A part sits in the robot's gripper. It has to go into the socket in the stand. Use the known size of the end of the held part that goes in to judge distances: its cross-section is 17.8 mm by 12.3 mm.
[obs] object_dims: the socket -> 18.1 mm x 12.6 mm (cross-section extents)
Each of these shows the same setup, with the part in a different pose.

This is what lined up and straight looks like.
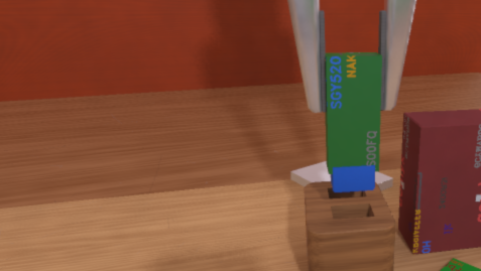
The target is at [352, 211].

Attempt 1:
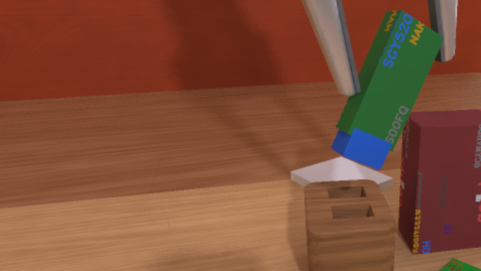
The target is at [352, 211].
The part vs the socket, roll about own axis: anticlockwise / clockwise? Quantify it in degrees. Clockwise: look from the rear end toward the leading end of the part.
16 deg anticlockwise
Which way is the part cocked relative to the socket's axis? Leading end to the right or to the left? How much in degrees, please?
24 deg left
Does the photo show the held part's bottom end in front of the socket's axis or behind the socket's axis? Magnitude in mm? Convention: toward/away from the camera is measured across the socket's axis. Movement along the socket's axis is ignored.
13.6 mm in front

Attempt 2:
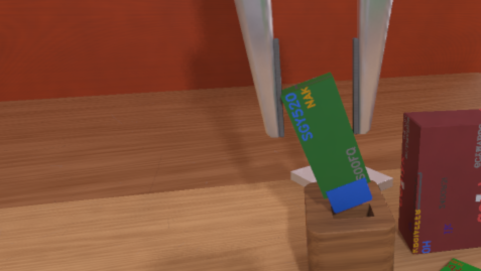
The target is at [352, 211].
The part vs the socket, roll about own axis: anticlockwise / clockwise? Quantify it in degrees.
0 deg
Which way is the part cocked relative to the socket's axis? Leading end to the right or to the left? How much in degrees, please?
19 deg right
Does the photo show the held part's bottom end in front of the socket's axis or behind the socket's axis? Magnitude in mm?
1.8 mm behind

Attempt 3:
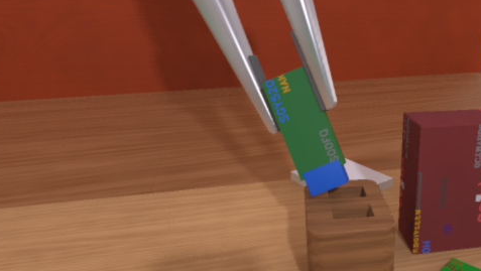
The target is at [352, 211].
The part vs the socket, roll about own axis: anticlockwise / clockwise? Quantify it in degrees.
8 deg clockwise
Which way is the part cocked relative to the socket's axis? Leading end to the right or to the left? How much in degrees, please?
21 deg right
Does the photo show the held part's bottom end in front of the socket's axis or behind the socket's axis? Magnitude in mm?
11.4 mm behind
